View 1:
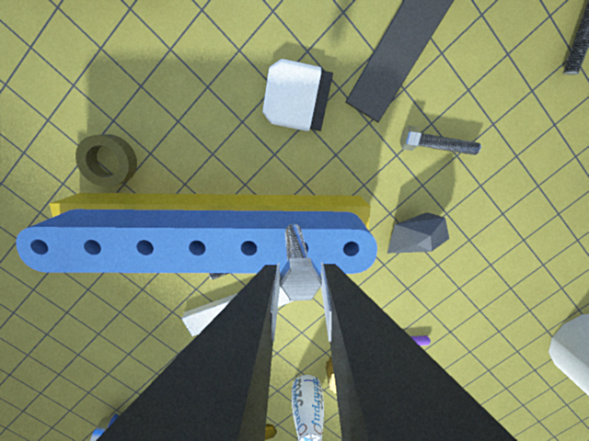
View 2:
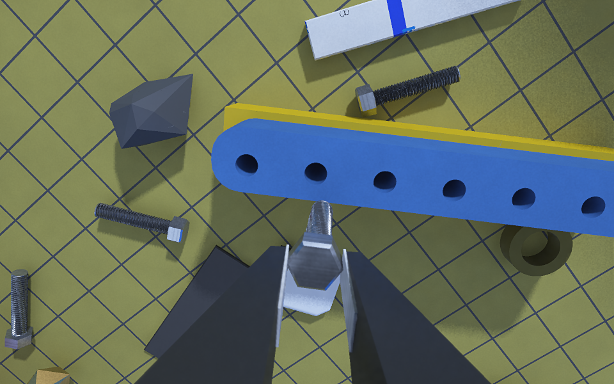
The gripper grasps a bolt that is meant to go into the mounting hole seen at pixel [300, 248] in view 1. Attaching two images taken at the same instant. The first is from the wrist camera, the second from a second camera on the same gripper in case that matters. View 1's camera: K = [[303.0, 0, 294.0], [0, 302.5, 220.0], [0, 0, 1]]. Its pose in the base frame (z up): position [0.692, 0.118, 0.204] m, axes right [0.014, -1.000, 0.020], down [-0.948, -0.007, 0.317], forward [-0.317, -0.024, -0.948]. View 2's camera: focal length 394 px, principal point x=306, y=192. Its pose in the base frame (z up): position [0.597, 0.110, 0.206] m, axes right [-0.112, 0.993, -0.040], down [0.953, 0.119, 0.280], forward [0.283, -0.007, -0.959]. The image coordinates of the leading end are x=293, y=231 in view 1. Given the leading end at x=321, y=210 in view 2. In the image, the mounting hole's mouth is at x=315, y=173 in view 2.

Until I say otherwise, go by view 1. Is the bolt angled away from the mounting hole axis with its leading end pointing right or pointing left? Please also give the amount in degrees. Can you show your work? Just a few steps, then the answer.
Leading end at x=293, y=231
30 mm back along its center line: x=297, y=261
If it were straight, that would be at x=294, y=259
The difference has a component of 3.0 px right
At about 2.68 px/mm, that's 3.0 / 2.68 = 1.1 mm
Its tail end leans asin(1.1 / 30) = 2° that way, so its leading end points left
So: left, 2°
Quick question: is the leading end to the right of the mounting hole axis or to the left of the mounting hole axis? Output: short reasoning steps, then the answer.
Leading end at x=293, y=231, mounting hole at x=300, y=248
Gap along the axis ≈ 6.5 mm
Pushed straight in, it lands at x=293, y=226
Its miss has a component of 5.6 px left
Scale that way ≈ 2.03 px/mm
Offset = 5.6 / 2.03 = 2.8 mm
So: left
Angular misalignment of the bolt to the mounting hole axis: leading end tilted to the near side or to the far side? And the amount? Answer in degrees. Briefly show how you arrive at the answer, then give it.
If it were straight, the bolt would be seen about 21° from end-on
It's seen about 22° from end-on
Its tail end leans 22 - 21 = 1° to the far side, so its leading end points to the near side
So: near side, 1°
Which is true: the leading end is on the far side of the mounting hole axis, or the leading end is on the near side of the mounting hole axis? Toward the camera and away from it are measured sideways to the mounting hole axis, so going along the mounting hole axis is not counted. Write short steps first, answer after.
View 1: leading end at x=293, y=231, mounting hole at x=300, y=248
View 2: leading end at x=321, y=210, mounting hole at x=315, y=173
Let g be the gap along the axis, d the offset away from view 1's camera, and s the offset to the right in view 1
s ≈ -2.8 mm
In view 1 it looks -8.3 mm out along the axis: 0.41 g + 0.91 d + 0.02 s = -8.3
In view 2 it looks 13.0 mm out along the axis: 0.24 g - 0.97 d + 0.04 s = 13.0
Solving: g = 6.4 mm, d = -11.9 mm
So: near side
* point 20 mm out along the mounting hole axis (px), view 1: x=302, y=267
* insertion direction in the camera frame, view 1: [-0.02, -0.32, 0.95]
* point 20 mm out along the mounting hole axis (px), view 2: x=314, y=188
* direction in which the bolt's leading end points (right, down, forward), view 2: [0.08, -0.25, 0.96]
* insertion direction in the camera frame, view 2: [0.04, -0.28, 0.96]
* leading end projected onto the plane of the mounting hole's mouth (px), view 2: x=322, y=204
